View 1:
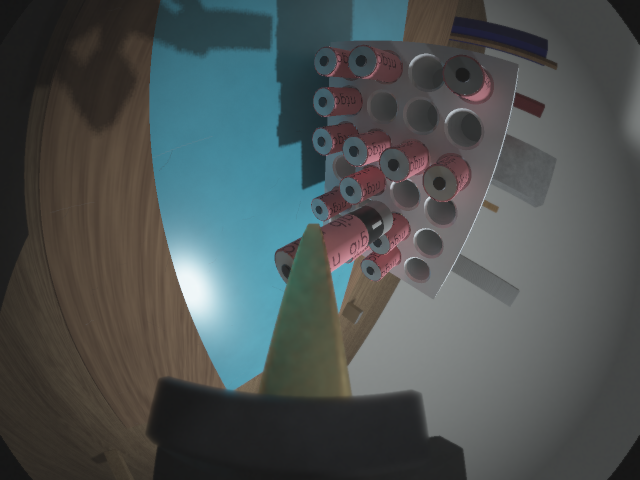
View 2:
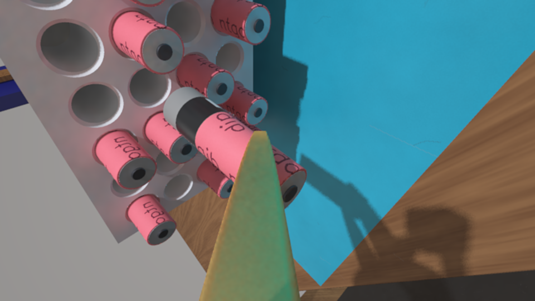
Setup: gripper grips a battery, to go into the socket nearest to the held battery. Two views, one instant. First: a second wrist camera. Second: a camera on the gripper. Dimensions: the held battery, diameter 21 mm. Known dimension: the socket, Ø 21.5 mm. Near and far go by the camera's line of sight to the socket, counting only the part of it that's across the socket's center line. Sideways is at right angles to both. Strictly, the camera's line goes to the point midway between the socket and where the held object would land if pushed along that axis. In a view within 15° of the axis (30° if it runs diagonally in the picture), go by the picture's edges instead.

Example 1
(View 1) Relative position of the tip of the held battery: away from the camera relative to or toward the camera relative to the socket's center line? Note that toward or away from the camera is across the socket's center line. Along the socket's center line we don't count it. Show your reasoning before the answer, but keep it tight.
View 1: tip at (378, 216), socket at (404, 194)
View 2: tip at (182, 106), socket at (150, 87)
Let g be the gap along the axis, d the offset away from view 1's camera, and s the offset downward in view 1
s ≈ 2.3 mm
In view 1 it looks 21.2 mm out along the axis: 0.53 g + 0.85 d - 0.01 s = 21.2
In view 2 it looks 16.4 mm out along the axis: 0.54 g - 0.28 d - 0.79 s = 16.4
Solving: g = 35.3 mm, d = 3.0 mm
Answer: away
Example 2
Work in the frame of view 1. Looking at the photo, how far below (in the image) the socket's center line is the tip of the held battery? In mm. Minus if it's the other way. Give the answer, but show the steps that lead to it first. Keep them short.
Tip at (378, 216), socket at (404, 194)
Gap along the axis ≈ 35.2 mm
Pushed straight in, it lands at (403, 199)
Its miss has a component of 3.3 px down in the image
Scale that way ≈ 1.39 px/mm
Offset = 3.3 / 1.39 = 2.4 mm
Answer: 2.4
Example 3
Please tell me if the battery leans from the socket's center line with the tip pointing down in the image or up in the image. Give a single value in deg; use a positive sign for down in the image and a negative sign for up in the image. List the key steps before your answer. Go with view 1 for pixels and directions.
Tip at (378, 216)
50 mm back along its center line: (321, 251)
If it were straight, that would be at (321, 255)
The difference has a component of 3.4 px up in the image
At about 2.11 px/mm, that's 3.4 / 2.11 = 1.6 mm
Its rear end leans asin(1.6 / 50) = 2° that way, so its tip points down in the image
Answer: 2
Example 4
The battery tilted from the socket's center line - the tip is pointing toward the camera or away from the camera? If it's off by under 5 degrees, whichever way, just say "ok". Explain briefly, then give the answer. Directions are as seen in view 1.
Tip at (378, 216)
50 mm back along its center line: (321, 251)
If it were straight, that would be at (321, 255)
The difference has a component of 2.3 px toward the camera
At about 1.15 px/mm, that's 2.3 / 1.15 = 2.0 mm
Its rear end leans asin(2.0 / 50) = 2° that way, so its tip points away from the camera
Answer: ok
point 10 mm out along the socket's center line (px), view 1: (398, 198)
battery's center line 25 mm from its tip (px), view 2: (213, 131)
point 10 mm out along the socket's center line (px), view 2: (159, 94)
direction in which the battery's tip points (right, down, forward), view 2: [-0.70, -0.52, 0.48]
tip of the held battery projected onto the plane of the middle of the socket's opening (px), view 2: (148, 81)
